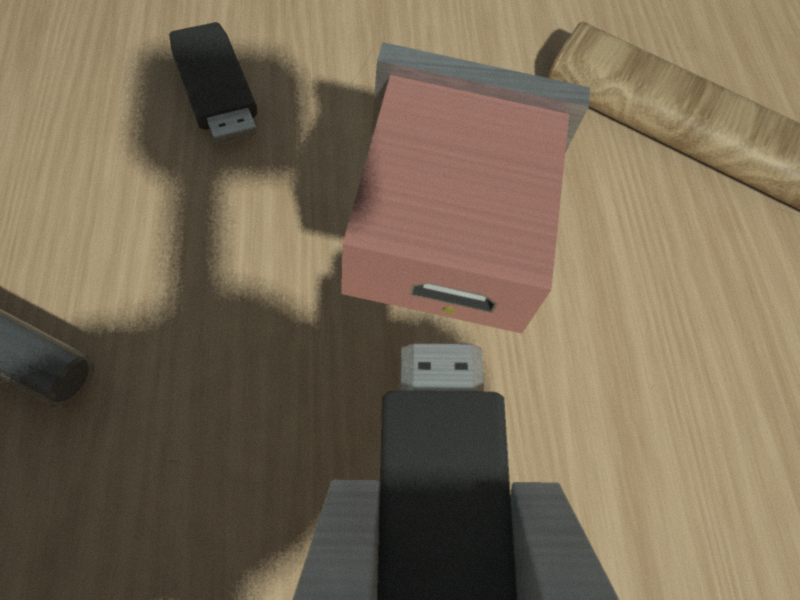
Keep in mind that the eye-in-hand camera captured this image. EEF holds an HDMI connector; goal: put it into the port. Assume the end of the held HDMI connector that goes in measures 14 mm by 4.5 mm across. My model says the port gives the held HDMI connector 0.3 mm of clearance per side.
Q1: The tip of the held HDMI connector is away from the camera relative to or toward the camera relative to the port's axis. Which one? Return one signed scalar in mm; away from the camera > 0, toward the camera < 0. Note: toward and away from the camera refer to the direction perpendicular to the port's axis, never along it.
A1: 3

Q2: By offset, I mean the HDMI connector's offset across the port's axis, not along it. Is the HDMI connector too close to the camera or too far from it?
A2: Too far

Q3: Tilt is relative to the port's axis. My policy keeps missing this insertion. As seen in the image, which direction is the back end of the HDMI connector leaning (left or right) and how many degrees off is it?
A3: Right, 11 degrees

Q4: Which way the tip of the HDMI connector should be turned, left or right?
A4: It should be turned to the right.

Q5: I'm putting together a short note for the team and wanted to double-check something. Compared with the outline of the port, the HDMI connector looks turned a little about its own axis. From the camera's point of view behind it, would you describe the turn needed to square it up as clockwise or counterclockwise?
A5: Clockwise

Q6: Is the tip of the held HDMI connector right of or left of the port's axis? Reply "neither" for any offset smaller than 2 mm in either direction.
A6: neither

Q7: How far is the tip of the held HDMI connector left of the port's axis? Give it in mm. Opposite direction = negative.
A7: 0

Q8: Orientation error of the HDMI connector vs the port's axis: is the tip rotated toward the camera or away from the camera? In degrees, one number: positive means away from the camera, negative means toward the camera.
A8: -1

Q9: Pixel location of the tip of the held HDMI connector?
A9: [441, 347]

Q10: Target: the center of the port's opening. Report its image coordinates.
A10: [453, 296]

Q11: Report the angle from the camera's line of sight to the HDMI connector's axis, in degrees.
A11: 68 degrees

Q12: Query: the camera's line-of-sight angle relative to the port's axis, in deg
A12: 62 degrees

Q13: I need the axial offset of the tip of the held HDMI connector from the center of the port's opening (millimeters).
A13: 9 mm

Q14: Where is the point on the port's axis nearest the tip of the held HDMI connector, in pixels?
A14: [445, 341]

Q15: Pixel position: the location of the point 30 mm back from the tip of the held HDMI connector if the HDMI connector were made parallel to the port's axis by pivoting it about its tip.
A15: [409, 524]

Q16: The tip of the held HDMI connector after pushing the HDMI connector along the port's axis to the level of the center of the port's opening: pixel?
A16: [449, 303]
